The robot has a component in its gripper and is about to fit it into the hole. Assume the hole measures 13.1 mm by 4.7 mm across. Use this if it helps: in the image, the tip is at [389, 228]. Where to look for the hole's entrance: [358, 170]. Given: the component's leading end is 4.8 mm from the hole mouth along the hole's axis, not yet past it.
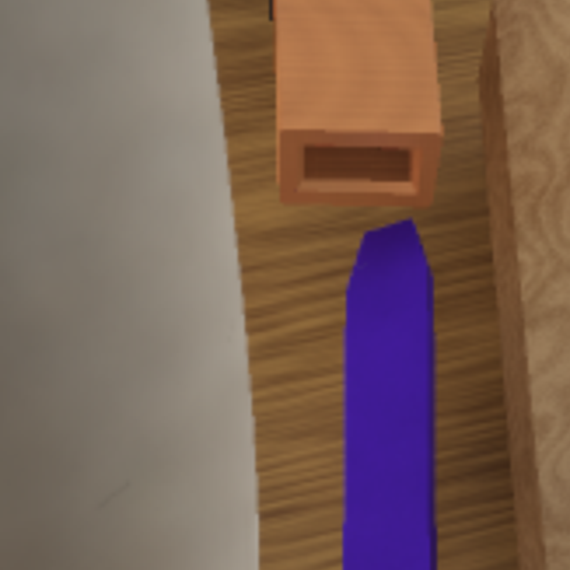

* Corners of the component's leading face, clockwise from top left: [364, 232], [411, 217], [415, 224], [367, 238]
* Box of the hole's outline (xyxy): [303, 151, 415, 187]
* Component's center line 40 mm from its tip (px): [389, 534]
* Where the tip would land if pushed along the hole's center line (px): [387, 196]
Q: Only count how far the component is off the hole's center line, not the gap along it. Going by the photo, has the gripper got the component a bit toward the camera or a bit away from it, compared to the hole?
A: A bit away from the camera, 4.3 mm.
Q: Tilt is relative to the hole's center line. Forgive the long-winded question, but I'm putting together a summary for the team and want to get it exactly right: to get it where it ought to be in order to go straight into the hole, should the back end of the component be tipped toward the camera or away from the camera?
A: Toward
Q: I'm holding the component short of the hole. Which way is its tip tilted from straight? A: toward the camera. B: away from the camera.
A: A
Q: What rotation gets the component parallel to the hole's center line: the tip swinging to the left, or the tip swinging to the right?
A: Left
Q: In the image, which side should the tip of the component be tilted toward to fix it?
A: Left
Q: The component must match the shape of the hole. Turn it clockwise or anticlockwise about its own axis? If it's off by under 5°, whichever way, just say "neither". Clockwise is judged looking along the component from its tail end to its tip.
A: Clockwise
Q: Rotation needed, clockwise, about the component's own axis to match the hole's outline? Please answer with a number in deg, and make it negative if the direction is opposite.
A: 28.4
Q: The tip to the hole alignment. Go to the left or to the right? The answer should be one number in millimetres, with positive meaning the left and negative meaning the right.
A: 3.3
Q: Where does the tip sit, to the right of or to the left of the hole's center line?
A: Right
